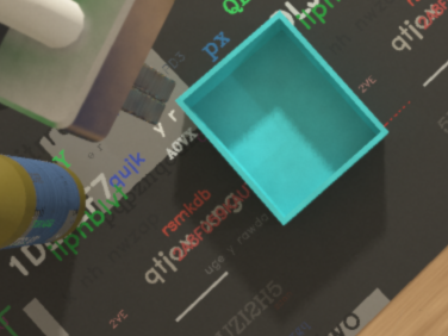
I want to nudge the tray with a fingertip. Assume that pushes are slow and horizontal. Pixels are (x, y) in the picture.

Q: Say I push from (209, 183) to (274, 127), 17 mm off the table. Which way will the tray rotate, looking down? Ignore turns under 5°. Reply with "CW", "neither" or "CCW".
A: neither
